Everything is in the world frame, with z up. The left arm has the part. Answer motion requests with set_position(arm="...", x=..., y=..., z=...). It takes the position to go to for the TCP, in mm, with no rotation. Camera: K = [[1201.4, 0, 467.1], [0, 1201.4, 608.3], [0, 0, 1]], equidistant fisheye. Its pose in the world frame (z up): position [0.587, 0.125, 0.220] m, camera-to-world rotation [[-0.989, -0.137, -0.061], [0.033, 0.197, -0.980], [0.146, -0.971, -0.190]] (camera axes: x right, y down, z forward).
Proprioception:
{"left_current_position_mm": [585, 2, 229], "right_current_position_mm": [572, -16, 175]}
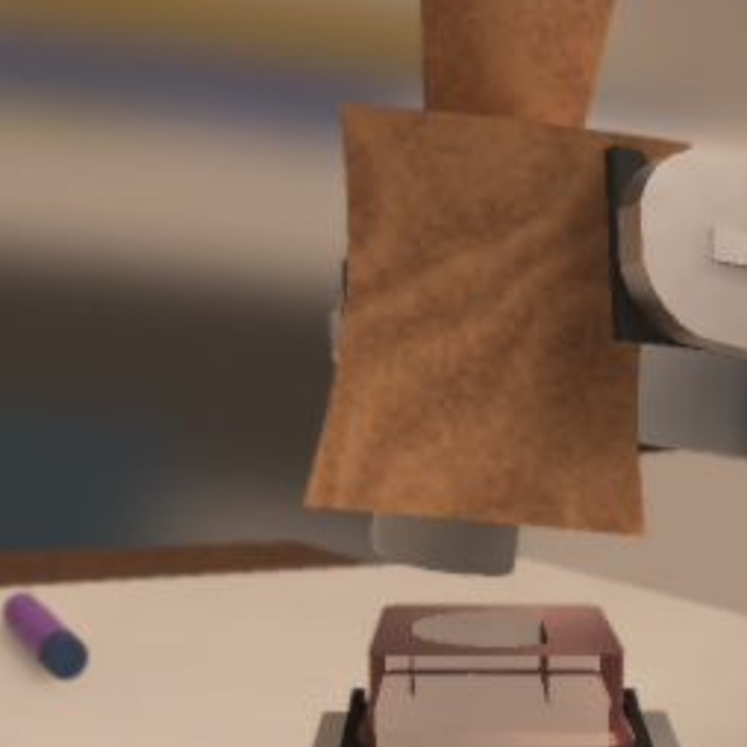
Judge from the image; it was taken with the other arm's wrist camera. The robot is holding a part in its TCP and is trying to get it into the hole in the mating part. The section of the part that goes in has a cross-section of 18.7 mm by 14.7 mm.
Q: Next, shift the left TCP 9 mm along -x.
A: set_position(arm="left", x=576, y=2, z=229)
